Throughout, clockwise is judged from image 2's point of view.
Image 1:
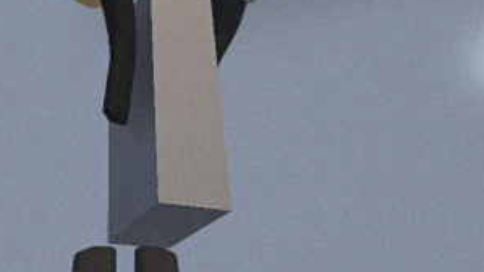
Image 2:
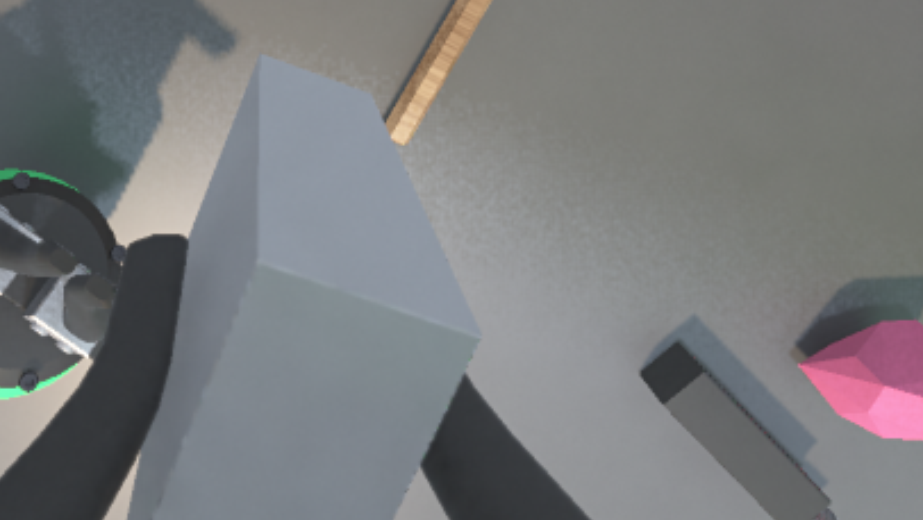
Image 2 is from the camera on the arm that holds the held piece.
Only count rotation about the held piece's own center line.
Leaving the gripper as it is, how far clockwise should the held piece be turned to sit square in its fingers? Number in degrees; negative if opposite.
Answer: -20.9
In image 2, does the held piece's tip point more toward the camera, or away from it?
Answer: away
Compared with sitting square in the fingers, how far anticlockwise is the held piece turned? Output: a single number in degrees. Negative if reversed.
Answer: -20.9
